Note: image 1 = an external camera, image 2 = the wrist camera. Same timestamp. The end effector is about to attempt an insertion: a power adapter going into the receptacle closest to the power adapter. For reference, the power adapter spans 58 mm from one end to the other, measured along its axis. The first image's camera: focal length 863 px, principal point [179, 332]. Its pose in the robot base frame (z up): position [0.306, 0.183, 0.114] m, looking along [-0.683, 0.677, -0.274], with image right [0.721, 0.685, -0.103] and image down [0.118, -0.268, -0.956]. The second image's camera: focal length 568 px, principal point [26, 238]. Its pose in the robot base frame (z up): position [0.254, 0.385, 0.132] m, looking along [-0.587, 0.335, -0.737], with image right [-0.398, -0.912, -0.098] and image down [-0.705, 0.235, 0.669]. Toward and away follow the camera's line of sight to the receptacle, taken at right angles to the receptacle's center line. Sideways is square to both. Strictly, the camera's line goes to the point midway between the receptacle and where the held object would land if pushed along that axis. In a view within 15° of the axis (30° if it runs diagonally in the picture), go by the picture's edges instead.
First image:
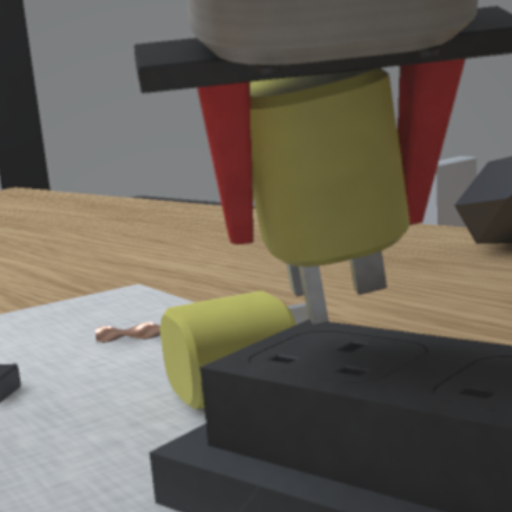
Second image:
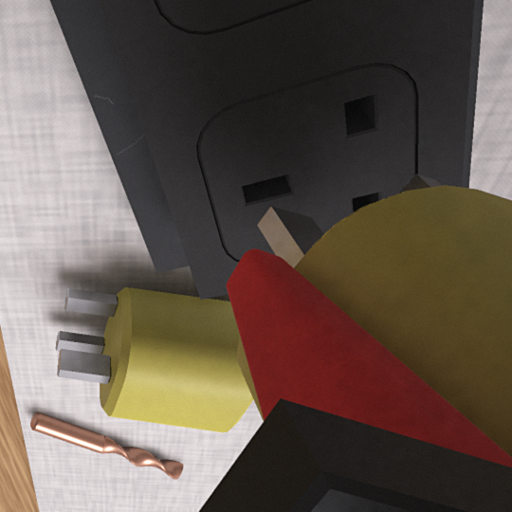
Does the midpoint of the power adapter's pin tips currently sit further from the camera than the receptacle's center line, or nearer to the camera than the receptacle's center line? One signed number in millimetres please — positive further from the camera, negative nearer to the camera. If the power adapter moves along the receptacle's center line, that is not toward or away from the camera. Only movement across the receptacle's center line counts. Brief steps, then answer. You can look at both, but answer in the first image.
The first image: tip at [343, 297], receptacle at [336, 354]
The second image: tip at [319, 229], receptacle at [308, 179]
Let g be the gap along the axis, d the offset away from the first image's camera, and s the offset to the right in the first image
s ≈ 2.7 mm
In the first image it looks 15.1 mm out along the axis: 0.95 g + 0.31 d = 15.1
In the second image it looks -1.5 mm across the axis (right is positive): -0.92 d - 0.39 s = -1.5
Solving: g = 15.7 mm, d = 0.5 mm
So: +0.5
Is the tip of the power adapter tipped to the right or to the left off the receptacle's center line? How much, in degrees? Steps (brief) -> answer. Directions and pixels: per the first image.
Tip at [343, 297]
50 mm back along its center line: [311, 110]
If it were straight, that would be at [333, 104]
The difference has a component of 21.7 px to the left
At about 4.09 px/mm, that's 21.7 / 4.09 = 5.3 mm
Its back end leans asin(5.3 / 50) = 6° that way, so its tip points to the right
So: Right, 6 degrees
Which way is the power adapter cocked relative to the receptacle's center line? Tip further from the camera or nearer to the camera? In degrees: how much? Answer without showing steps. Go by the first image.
Further, 8 degrees
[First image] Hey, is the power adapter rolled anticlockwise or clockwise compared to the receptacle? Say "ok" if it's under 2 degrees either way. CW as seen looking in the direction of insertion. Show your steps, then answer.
Across its tip, its midline runs from [301, 307] to [385, 286]
Matched to the receptacle, that would run from [319, 314] to [366, 280]
So it's rolled about 43° clockwise
So: Clockwise
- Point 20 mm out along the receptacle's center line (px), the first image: [332, 282]
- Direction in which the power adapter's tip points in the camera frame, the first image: [0.23, 0.90, 0.37]
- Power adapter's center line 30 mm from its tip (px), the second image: [427, 373]
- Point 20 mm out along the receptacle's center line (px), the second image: [341, 251]
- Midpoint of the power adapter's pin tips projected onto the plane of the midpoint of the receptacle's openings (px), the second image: [296, 174]
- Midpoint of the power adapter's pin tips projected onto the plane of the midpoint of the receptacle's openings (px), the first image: [346, 353]
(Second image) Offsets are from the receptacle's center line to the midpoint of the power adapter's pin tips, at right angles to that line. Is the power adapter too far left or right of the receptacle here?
left
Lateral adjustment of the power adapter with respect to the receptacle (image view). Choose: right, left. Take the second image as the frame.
Right
